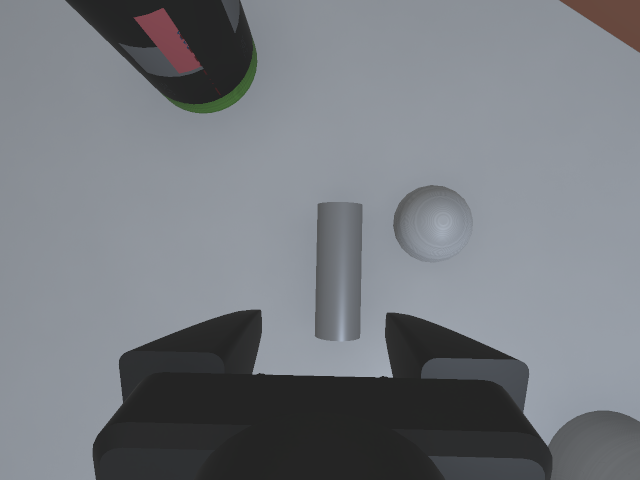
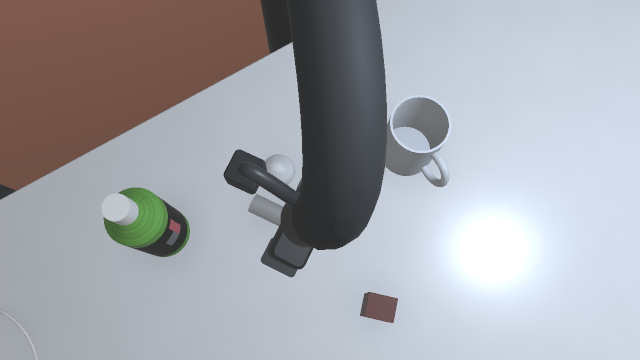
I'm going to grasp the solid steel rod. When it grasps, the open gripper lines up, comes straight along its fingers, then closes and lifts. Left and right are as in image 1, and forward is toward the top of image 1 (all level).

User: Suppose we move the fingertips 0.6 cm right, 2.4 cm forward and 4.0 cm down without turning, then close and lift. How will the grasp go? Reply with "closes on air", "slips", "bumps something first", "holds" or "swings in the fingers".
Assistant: holds

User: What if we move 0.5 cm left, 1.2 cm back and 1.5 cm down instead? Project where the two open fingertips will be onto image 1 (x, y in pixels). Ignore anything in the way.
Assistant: [256, 340] and [370, 342]

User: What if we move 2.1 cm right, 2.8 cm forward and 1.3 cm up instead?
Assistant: [305, 262] and [437, 264]

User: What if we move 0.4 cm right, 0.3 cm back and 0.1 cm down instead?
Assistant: [269, 328] and [392, 330]

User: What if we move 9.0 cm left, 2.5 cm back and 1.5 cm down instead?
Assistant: [87, 366] and [201, 368]
